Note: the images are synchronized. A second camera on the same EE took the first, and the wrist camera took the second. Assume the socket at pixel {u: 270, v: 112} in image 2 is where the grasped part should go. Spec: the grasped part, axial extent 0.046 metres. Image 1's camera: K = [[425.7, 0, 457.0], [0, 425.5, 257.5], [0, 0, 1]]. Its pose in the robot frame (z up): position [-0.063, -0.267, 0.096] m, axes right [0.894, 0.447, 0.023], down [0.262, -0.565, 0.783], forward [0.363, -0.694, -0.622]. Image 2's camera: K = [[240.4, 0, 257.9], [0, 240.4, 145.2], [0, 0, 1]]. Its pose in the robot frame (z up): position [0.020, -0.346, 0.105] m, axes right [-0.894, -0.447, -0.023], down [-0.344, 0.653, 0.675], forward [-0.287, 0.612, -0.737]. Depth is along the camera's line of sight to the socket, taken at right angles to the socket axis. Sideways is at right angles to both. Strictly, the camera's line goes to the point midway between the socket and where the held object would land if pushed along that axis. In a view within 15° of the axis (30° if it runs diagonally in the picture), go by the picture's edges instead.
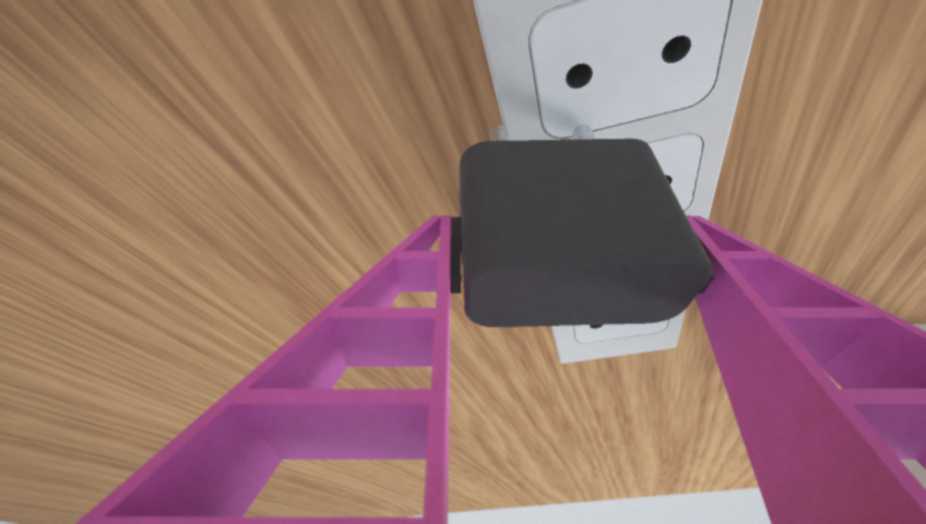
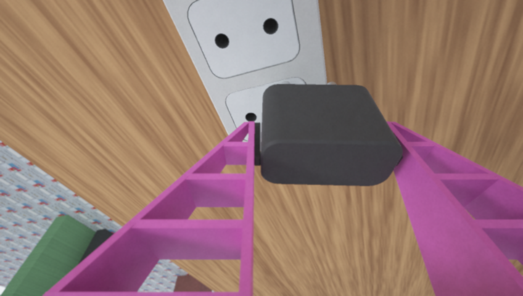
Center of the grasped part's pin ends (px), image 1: (540, 131)
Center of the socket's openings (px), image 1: (626, 63)
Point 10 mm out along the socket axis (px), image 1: (640, 89)
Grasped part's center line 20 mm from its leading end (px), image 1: (555, 190)
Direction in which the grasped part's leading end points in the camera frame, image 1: [-0.03, -0.78, 0.63]
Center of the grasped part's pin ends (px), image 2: (308, 85)
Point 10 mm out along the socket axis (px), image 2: (270, 126)
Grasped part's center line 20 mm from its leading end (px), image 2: (315, 113)
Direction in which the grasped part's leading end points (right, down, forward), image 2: [0.03, -0.68, 0.73]
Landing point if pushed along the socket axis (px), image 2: (307, 83)
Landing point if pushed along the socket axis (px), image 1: (539, 128)

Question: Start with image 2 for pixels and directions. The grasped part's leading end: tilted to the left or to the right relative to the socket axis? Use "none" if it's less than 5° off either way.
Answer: none

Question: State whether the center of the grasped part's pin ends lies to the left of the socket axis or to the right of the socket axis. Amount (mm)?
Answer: Right, 18.1 mm

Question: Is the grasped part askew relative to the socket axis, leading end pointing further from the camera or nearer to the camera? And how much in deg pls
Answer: Nearer, 1°

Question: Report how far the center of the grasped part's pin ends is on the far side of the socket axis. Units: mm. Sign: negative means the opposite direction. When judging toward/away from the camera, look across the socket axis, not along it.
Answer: -11.9

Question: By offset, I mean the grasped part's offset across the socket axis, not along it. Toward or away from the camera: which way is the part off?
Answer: Toward the camera

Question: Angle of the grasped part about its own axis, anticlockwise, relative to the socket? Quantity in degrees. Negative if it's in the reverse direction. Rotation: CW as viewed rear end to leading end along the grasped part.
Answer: -16

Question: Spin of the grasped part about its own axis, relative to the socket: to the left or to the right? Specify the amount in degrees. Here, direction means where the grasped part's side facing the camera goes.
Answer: Right, 16°

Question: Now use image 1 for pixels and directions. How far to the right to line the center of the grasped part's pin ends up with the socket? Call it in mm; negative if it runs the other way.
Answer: 21.0

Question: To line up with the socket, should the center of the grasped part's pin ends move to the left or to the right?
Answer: Right

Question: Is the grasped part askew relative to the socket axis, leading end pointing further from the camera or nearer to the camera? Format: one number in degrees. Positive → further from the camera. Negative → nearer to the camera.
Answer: 0

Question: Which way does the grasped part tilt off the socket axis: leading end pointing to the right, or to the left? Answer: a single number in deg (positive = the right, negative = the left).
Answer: -1
